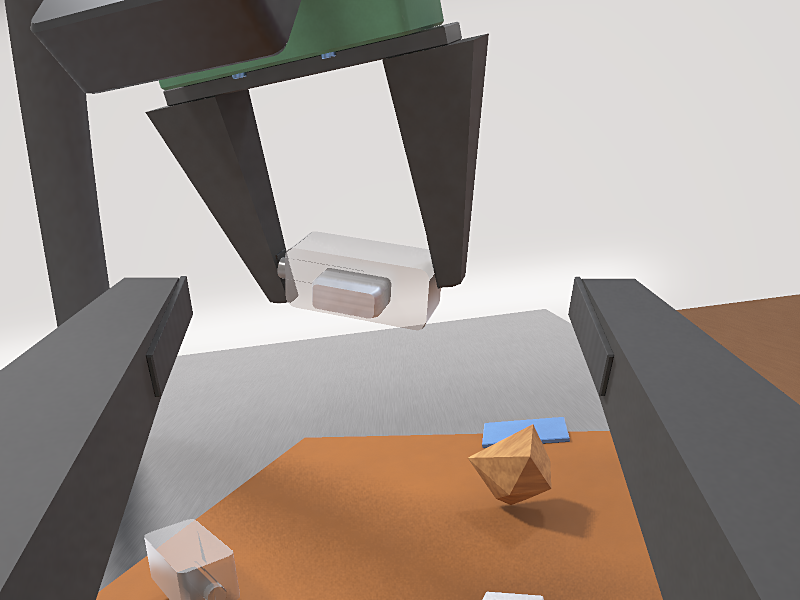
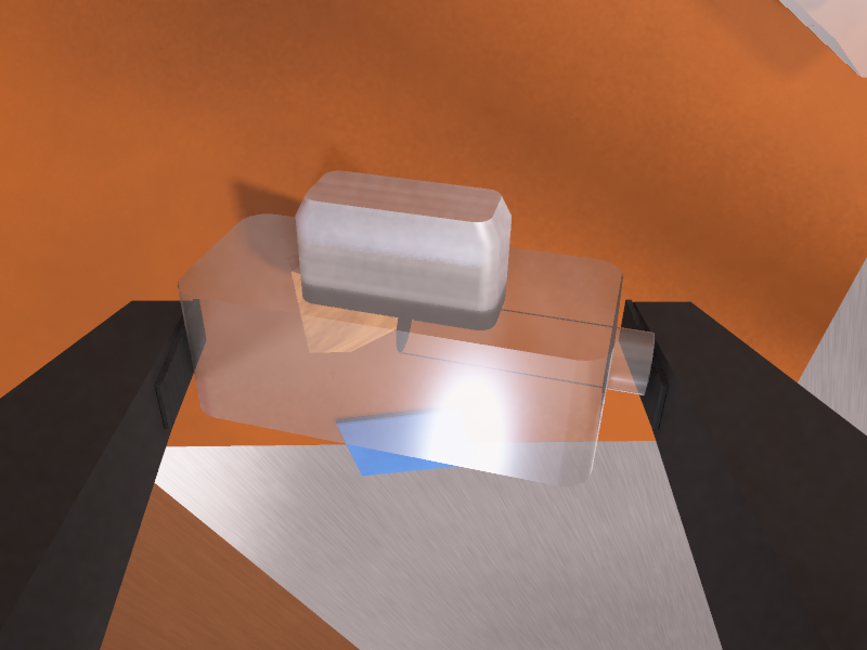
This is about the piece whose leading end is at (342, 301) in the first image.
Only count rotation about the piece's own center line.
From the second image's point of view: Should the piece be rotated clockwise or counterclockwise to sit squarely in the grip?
Counterclockwise

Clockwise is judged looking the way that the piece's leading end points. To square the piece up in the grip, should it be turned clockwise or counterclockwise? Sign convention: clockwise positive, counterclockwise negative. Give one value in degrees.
16

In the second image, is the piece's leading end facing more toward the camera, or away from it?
Toward

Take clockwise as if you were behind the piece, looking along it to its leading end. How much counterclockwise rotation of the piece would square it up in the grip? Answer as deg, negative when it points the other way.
-16

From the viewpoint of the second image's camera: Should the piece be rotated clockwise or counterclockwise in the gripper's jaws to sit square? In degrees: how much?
16° counterclockwise
